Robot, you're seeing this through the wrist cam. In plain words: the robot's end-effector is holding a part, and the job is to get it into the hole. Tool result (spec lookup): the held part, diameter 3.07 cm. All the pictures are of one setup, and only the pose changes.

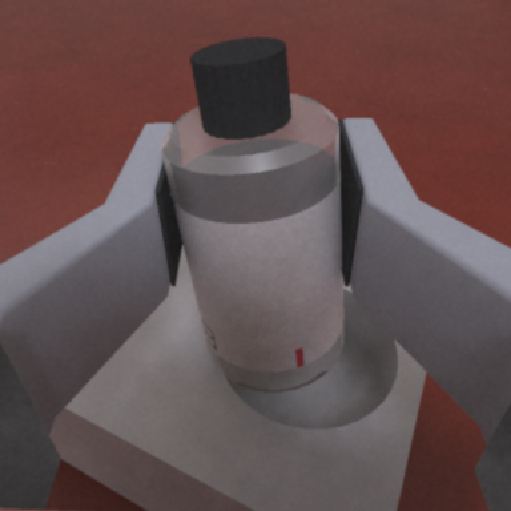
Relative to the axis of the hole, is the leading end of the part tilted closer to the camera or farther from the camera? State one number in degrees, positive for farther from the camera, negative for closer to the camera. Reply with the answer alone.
-5
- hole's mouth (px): (305, 343)
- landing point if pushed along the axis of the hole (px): (274, 345)
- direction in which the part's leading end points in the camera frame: [0.15, 0.85, 0.51]
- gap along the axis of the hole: 2.2 mm

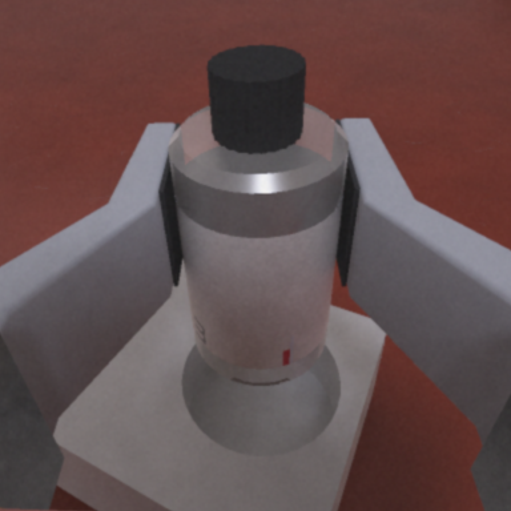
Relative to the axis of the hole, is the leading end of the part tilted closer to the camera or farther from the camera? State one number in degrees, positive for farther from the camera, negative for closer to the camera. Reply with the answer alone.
0
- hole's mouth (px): (260, 376)
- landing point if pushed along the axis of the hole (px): (260, 376)
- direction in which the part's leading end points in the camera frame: [0.05, 0.80, 0.60]
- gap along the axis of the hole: 17.9 mm

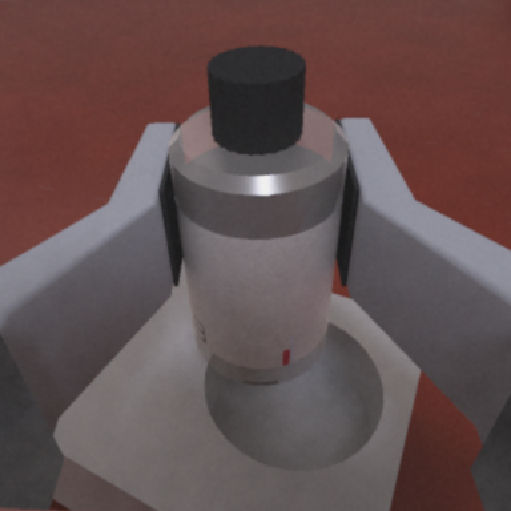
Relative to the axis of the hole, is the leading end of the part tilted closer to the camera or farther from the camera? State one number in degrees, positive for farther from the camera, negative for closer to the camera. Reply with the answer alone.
+2
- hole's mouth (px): (291, 380)
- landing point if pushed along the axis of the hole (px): (260, 351)
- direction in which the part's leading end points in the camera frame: [0.06, 0.79, 0.61]
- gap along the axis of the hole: 7.4 mm
